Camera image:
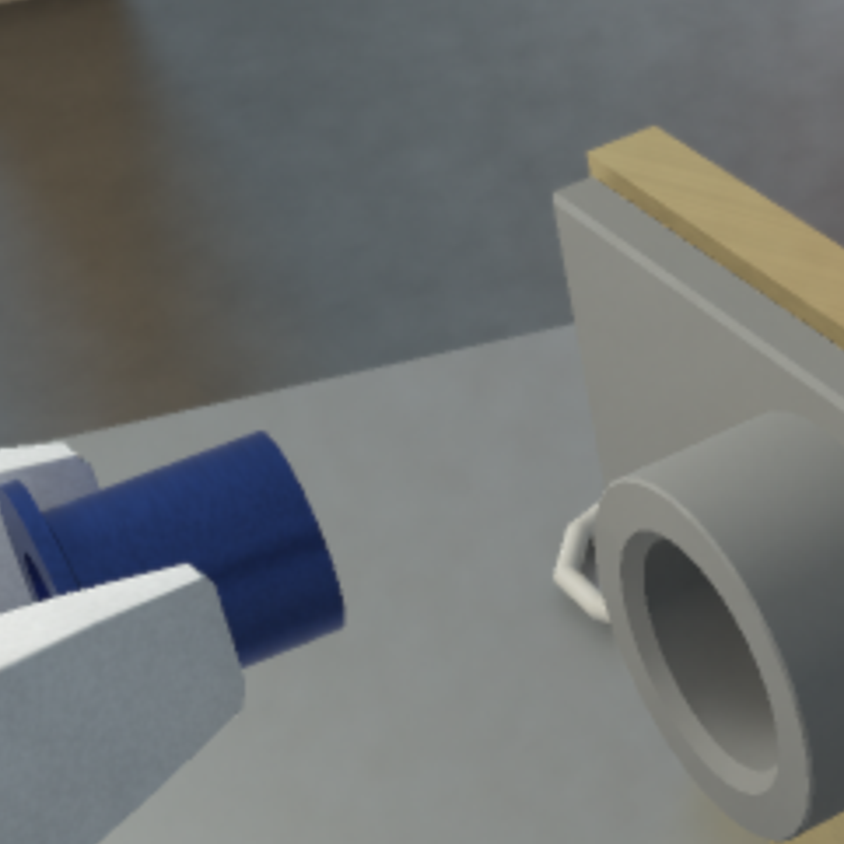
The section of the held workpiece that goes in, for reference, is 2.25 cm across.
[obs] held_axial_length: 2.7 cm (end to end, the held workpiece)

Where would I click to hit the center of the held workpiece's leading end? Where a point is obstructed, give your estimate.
(300, 530)

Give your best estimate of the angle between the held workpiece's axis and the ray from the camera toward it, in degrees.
79.9

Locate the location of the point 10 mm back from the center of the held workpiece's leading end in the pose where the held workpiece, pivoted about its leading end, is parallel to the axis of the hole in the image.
(213, 568)

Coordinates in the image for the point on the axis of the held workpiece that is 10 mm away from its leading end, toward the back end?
(210, 565)

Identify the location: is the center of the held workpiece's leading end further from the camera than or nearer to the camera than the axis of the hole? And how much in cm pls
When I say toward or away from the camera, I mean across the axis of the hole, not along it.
0.9 cm further

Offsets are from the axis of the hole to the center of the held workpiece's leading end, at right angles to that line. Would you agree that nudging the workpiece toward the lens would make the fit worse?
No

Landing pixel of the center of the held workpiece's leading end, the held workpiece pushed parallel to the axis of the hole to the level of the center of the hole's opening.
(550, 421)

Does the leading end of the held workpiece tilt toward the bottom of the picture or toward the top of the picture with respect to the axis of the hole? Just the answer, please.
Down

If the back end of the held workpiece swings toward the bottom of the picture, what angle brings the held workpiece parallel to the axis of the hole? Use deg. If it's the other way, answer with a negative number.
+2.6

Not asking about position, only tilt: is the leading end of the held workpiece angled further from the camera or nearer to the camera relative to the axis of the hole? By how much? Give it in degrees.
4.3 deg nearer

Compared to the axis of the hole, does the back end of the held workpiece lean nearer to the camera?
No

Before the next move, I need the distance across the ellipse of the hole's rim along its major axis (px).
255

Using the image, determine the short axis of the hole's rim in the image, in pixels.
91

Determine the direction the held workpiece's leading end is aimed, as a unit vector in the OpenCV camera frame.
[0.86, -0.38, 0.34]

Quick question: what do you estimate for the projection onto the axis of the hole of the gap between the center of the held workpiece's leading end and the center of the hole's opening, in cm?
3.1

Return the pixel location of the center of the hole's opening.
(697, 663)

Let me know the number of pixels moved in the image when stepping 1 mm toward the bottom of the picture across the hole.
9.3

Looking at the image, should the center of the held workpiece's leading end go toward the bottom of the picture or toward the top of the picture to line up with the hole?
Down

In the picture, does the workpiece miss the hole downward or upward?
It misses upward in the picture.

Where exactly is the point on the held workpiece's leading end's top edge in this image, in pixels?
(257, 431)
